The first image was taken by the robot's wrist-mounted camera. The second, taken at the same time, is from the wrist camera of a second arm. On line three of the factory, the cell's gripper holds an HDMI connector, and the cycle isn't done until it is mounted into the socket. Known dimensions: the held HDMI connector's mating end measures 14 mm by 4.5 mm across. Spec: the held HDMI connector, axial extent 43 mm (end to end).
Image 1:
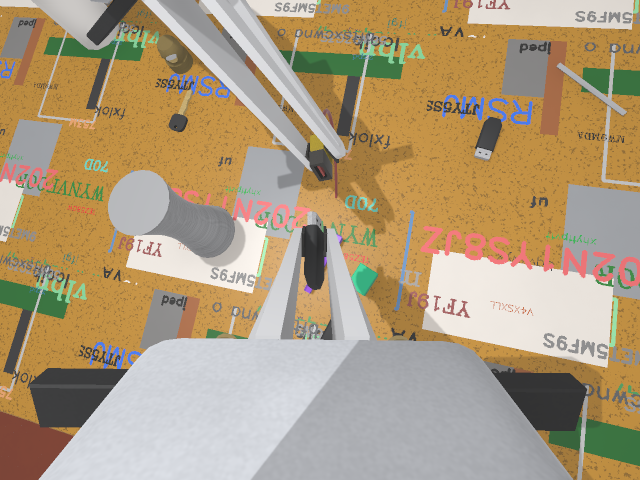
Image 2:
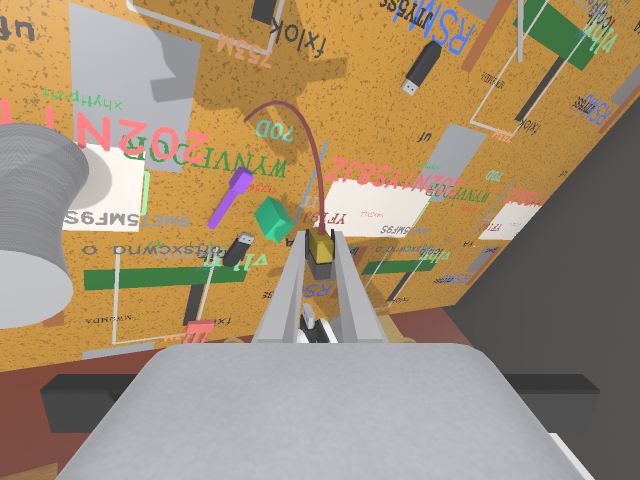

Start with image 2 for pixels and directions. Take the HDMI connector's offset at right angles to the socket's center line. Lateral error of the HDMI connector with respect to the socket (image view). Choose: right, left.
Left
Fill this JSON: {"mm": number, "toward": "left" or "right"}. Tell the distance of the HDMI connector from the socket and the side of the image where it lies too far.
{"mm": 3.6, "toward": "left"}
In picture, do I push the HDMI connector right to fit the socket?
Yes
